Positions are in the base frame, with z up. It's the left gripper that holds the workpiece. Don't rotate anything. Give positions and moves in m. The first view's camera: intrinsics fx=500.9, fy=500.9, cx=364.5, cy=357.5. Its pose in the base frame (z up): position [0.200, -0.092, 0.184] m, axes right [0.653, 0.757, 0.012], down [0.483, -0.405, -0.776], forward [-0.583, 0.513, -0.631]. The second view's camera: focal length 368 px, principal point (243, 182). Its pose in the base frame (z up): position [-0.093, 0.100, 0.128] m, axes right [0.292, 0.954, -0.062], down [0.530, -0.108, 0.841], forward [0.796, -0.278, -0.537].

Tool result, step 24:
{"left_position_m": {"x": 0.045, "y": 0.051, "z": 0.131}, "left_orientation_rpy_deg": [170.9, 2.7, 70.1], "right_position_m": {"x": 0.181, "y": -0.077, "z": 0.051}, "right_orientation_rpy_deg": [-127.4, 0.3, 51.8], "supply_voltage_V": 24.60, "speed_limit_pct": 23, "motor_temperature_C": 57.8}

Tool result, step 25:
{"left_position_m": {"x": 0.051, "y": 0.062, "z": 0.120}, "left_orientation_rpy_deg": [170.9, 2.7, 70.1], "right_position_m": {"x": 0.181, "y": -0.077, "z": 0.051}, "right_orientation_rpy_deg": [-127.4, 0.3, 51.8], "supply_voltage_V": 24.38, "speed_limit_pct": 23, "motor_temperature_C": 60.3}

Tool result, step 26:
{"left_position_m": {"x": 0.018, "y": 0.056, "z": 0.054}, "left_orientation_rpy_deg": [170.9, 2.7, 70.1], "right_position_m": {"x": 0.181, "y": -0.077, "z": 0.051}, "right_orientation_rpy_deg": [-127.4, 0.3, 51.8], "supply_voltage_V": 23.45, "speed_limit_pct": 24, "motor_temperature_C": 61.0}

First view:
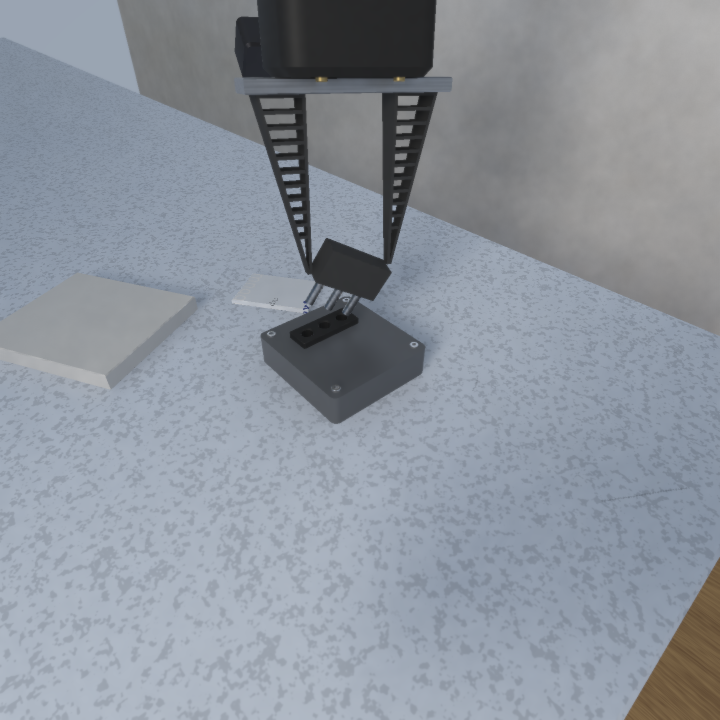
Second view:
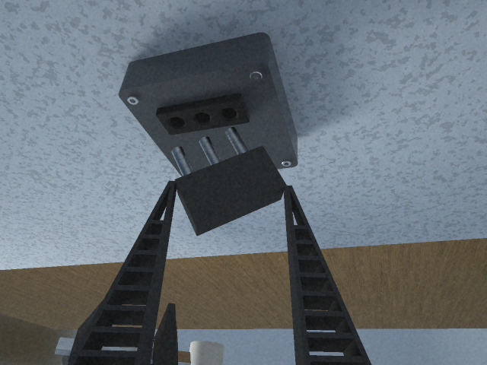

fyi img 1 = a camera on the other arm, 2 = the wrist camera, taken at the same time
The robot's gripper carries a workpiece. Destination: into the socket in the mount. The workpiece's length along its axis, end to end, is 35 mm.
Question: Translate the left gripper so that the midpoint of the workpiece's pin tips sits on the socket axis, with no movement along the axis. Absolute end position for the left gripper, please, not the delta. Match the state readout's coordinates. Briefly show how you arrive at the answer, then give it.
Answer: Now at {"x": 0.018, "y": 0.056, "z": 0.054}
Move by {"x": -0.001, "y": -0.002, "z": 0.000}
x: 0.018 - 0.001 = 0.017
y: 0.056 - 0.002 = 0.054
z: 0.054 + 0.000 = 0.054
Final answer: {"x": 0.017, "y": 0.054, "z": 0.054}
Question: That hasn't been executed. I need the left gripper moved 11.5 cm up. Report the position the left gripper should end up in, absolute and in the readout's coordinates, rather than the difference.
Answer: {"x": 0.018, "y": 0.056, "z": 0.169}
